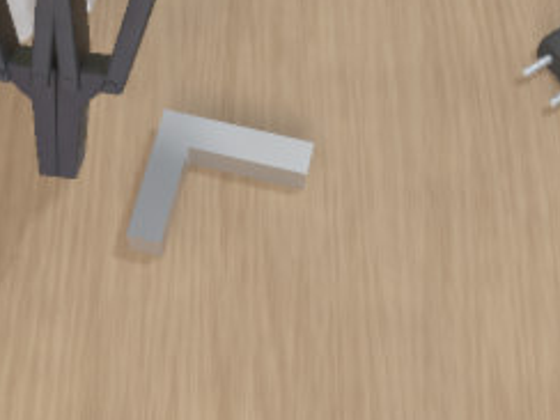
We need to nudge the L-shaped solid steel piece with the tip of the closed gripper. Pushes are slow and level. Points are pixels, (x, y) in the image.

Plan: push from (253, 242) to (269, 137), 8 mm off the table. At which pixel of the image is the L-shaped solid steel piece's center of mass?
(204, 168)

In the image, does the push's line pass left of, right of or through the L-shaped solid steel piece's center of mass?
Right of it

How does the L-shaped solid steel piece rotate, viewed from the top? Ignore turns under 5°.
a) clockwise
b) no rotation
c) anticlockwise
c
